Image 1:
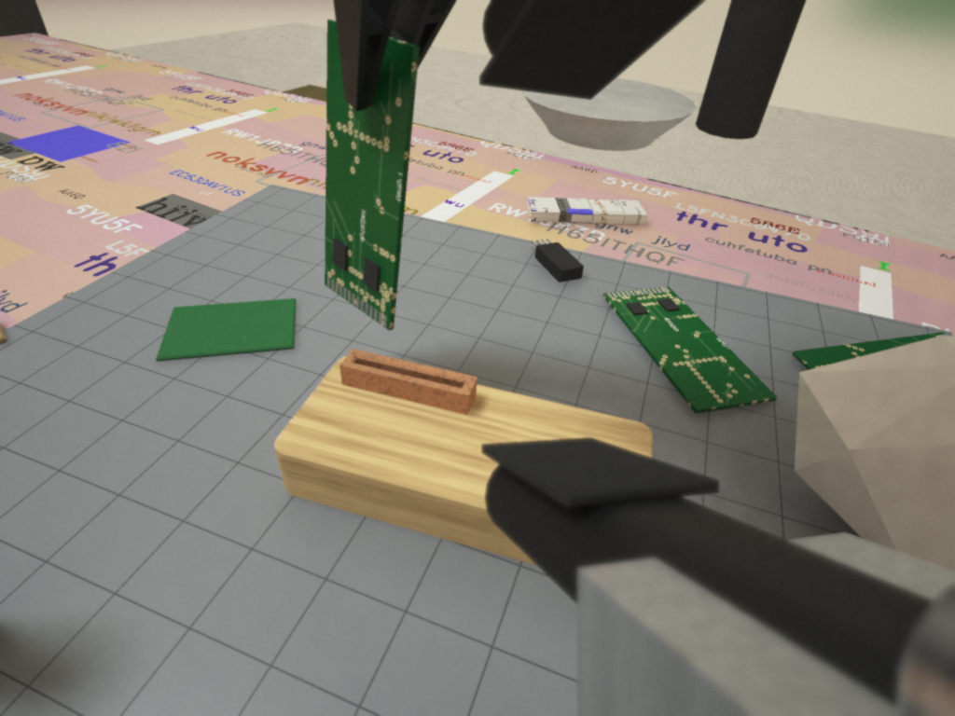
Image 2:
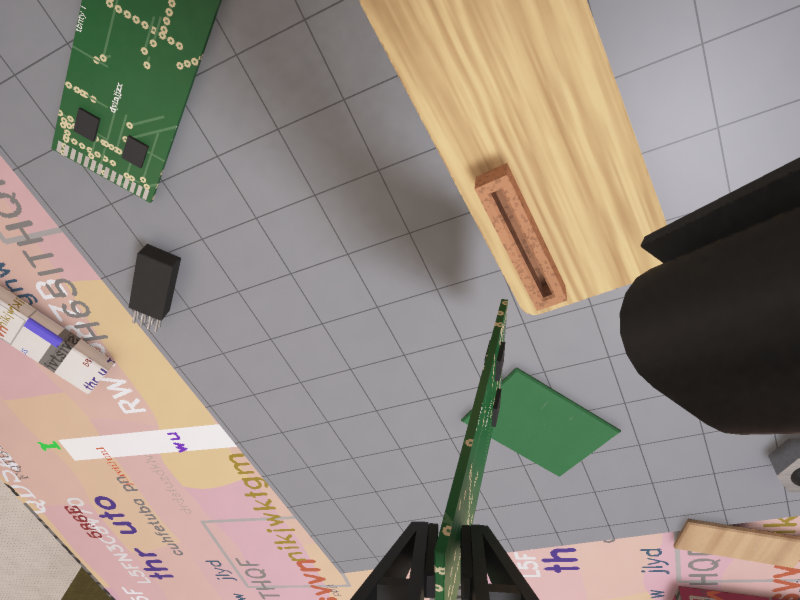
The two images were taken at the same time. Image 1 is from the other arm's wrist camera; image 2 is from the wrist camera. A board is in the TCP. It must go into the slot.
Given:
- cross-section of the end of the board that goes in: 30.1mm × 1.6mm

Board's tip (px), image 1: [357, 306]
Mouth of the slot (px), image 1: [408, 371]
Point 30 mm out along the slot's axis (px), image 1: [405, 273]
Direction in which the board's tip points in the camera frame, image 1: [-0.16, 0.81, 0.56]
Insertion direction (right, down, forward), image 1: [-0.05, 0.78, 0.63]
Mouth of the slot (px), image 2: [523, 247]
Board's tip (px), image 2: [501, 349]
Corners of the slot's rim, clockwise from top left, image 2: [490, 194], [500, 190], [552, 295], [543, 299]
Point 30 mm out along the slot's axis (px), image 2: [525, 323]
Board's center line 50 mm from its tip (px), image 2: [462, 510]
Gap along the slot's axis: 6.3 mm
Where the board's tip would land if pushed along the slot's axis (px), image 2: [501, 333]
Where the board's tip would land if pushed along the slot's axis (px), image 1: [359, 324]
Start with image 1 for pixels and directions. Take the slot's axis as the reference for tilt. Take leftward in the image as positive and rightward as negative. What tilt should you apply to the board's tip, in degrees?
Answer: -7°
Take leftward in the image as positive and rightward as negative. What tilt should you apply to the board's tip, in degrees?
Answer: -7°
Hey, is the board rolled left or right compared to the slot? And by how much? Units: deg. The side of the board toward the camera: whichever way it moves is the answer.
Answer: Left, 27°
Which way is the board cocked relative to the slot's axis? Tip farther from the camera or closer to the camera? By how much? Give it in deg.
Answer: Closer, 3°
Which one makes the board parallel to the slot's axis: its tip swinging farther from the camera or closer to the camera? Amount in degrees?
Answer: Farther, 3°
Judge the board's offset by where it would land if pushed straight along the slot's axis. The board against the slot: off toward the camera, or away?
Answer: away
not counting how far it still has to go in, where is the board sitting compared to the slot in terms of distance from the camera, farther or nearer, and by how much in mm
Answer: farther, 22.7 mm
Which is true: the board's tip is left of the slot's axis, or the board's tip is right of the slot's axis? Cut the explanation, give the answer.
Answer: Left
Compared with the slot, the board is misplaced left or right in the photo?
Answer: Left
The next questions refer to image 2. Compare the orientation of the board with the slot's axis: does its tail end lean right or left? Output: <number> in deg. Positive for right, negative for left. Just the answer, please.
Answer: -7
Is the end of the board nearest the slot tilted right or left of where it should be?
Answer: right
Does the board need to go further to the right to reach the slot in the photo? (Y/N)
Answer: Y
